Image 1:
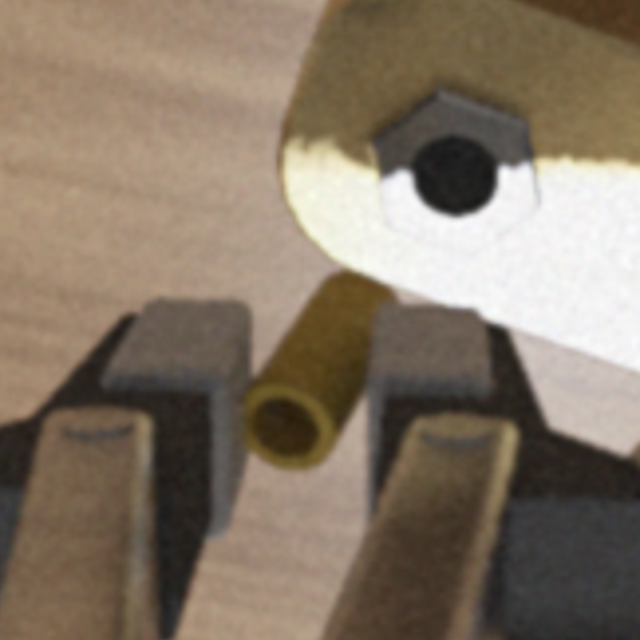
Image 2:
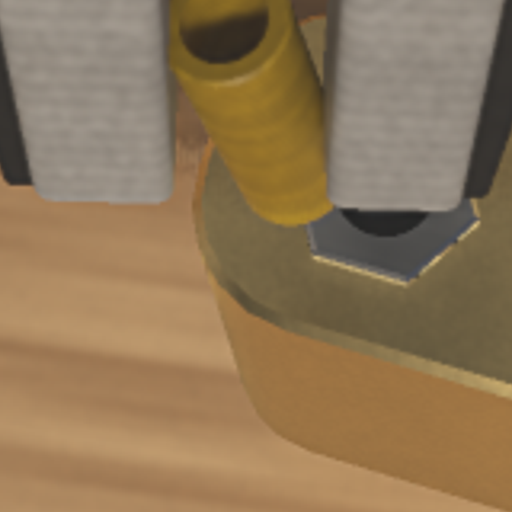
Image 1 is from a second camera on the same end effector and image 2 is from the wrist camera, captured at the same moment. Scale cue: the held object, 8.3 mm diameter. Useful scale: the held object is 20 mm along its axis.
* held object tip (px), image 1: [358, 311]
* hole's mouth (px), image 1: [454, 178]
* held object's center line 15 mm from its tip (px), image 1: [303, 398]
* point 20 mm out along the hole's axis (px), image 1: [434, 286]
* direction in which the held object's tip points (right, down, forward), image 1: [0.26, -0.51, 0.82]
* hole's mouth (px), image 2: [385, 189]
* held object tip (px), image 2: [294, 172]
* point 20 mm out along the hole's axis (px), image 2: [387, 68]
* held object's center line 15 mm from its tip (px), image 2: [243, 63]
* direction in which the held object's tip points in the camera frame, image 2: [0.15, 0.20, 0.97]
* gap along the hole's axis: 15.3 mm
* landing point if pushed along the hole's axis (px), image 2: [305, 252]
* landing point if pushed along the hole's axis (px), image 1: [379, 229]
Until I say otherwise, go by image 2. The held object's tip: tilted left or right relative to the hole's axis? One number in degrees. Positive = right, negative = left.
+9
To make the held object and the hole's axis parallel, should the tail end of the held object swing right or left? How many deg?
right, 9 degrees
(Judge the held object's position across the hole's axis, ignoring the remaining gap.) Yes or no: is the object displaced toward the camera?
Yes
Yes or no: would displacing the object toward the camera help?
No
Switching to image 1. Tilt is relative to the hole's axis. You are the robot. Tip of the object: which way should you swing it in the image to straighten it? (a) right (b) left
b
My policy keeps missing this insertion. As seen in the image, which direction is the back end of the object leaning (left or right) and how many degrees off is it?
Left, 9 degrees
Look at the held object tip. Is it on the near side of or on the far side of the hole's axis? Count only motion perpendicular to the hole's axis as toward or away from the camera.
far side
